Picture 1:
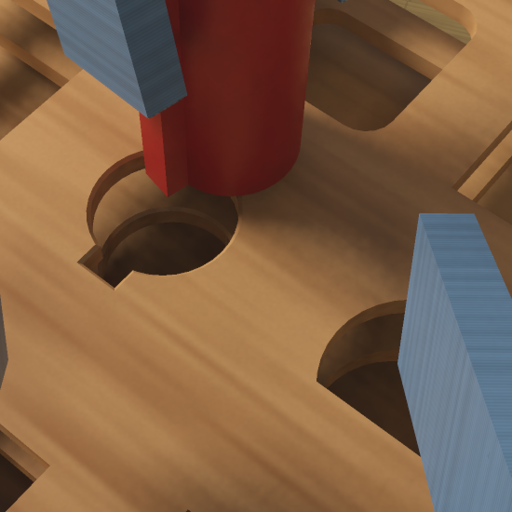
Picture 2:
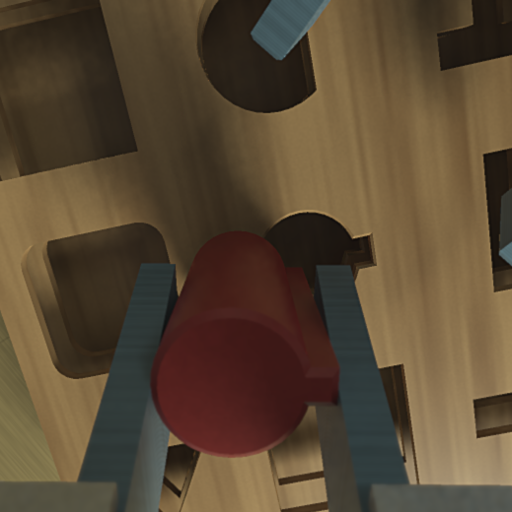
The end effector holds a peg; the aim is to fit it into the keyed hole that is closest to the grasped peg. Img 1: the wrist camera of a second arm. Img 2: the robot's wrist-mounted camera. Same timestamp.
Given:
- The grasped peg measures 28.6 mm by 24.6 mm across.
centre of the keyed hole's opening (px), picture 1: (164, 209)
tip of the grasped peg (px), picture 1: (231, 143)
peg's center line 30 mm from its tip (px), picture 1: (231, 17)
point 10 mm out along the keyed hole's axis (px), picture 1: (161, 174)
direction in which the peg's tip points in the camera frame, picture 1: [0.01, 0.45, 0.89]
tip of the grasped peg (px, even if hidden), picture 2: (238, 278)
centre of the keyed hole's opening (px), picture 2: (307, 262)
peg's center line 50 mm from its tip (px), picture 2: (234, 339)
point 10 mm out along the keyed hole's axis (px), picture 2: (311, 271)
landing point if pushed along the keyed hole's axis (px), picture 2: (238, 277)
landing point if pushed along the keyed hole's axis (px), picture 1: (231, 144)
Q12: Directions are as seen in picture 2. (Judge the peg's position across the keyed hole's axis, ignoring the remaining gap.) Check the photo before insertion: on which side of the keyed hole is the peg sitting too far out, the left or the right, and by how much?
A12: The left, 18 mm
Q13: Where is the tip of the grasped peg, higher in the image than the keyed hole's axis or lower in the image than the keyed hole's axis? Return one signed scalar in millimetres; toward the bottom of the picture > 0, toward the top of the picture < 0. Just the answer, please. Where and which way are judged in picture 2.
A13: +4
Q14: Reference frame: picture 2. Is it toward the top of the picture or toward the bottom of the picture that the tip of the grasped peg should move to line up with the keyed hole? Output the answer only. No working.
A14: up
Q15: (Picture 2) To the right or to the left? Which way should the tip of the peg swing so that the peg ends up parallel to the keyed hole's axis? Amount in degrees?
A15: 0°
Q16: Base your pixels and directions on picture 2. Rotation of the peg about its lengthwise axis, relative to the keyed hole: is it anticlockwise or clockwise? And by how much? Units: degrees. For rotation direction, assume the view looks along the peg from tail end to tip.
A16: clockwise, 12°
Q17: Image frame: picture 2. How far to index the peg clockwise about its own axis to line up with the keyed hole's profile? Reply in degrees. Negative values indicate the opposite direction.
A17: -12
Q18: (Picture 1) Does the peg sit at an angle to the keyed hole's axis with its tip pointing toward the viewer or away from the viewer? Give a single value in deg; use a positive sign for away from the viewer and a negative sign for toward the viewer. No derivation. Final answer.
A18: 0
